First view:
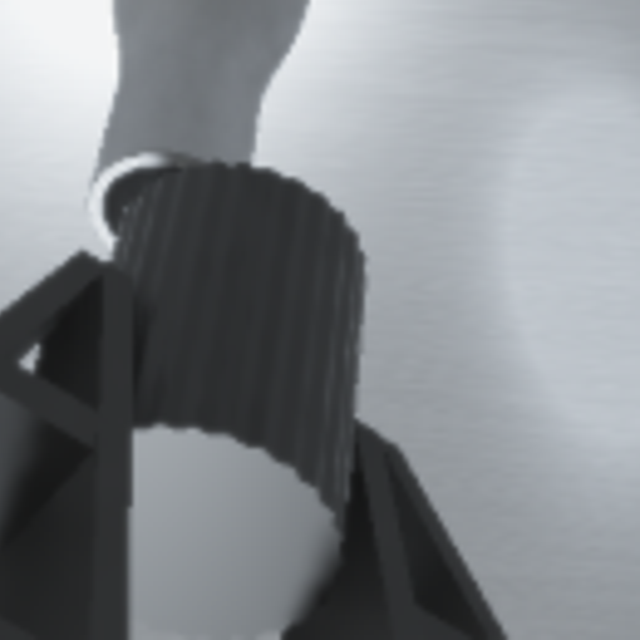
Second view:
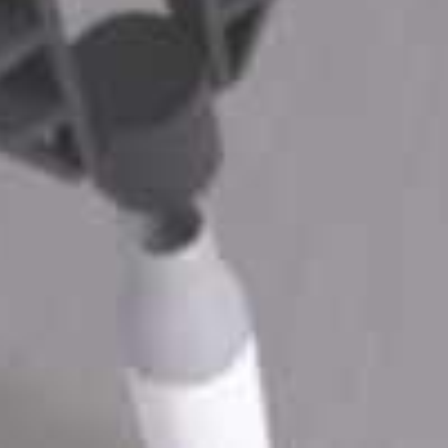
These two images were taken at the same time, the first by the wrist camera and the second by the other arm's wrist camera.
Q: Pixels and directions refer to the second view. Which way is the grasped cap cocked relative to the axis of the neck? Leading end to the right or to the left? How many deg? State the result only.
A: 2 degrees right

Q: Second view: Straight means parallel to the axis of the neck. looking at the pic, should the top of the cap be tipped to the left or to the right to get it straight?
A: right

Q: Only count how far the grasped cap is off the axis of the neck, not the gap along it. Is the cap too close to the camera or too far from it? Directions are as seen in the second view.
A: Too far

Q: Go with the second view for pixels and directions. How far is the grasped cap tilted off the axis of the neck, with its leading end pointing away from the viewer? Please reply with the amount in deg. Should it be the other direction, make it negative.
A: 1
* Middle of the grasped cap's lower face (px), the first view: [240, 259]
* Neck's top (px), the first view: [165, 214]
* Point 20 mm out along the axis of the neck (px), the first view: [107, 506]
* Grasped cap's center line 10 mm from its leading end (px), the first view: [215, 402]
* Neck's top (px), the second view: [163, 221]
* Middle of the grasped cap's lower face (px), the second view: [154, 154]
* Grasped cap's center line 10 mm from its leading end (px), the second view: [142, 108]
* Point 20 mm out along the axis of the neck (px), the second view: [144, 128]
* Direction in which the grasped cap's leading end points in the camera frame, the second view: [0.03, 0.43, 0.90]
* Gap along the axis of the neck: 5.2 mm
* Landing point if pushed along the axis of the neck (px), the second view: [159, 177]
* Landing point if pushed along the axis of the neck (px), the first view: [249, 195]

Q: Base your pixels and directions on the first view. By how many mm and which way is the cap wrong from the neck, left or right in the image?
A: 5.6 mm right

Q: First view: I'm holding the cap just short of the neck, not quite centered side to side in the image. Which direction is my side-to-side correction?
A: Leftward.
